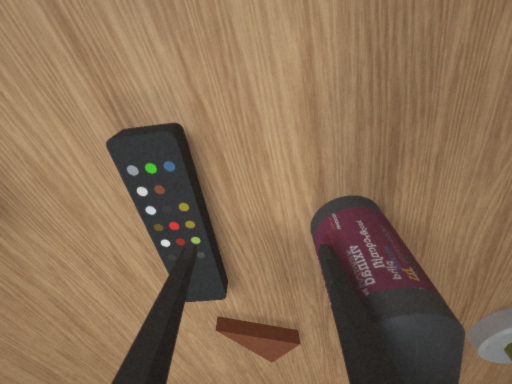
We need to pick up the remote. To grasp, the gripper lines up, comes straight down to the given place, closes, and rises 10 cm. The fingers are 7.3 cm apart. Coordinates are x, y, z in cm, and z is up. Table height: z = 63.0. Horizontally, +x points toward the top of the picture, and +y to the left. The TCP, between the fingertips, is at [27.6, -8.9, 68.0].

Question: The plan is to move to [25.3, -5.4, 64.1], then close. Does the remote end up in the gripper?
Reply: No.

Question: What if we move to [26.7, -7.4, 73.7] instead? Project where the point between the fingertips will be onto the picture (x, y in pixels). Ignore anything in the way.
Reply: [220, 364]

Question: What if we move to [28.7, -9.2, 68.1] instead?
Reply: [262, 237]

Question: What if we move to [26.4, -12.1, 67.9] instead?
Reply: [308, 261]

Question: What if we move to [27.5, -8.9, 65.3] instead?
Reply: [257, 221]

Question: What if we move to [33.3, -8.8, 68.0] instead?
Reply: [254, 163]

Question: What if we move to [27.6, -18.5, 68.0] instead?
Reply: [417, 249]

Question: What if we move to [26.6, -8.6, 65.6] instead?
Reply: [253, 234]
